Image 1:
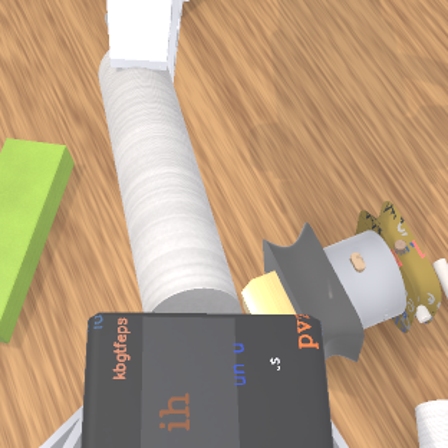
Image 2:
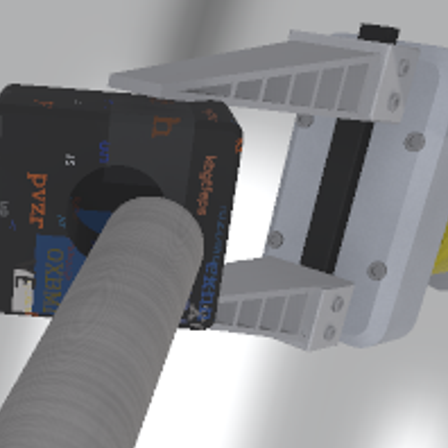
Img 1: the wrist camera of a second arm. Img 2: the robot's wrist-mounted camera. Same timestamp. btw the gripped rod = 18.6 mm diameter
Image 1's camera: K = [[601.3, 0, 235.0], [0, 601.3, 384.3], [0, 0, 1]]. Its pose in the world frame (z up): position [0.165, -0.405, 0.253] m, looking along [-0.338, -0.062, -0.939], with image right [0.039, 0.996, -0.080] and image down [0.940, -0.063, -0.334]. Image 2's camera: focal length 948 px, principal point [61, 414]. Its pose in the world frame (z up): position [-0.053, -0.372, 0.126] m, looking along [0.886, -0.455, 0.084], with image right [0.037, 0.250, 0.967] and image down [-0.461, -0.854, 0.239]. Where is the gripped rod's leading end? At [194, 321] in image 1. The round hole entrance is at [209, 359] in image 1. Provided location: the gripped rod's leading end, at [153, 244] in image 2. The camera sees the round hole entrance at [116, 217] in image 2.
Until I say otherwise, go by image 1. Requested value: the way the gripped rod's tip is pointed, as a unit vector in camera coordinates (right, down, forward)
[0.23, 0.82, -0.52]
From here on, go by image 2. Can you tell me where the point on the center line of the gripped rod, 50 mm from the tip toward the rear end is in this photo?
[82, 397]
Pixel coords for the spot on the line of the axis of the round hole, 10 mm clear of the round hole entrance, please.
[116, 232]
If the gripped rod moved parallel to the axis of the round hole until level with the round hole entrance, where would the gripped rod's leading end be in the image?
[152, 236]
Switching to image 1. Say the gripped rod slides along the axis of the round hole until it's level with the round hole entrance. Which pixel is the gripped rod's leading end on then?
[195, 345]
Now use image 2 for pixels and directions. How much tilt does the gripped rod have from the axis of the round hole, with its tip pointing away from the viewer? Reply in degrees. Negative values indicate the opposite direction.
-8
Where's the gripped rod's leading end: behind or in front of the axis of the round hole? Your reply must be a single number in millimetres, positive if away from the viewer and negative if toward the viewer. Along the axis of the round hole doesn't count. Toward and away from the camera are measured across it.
4.2
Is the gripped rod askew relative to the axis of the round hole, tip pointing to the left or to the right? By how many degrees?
right, 14 degrees
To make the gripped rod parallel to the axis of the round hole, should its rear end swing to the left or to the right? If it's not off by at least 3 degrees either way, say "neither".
right
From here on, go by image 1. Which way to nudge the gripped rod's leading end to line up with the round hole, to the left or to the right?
right
